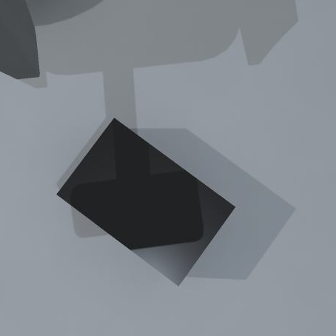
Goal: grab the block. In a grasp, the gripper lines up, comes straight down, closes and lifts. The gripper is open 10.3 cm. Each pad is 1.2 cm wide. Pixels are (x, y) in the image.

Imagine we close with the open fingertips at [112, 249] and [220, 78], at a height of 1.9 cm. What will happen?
It's held firmly, and lifts cleanly.
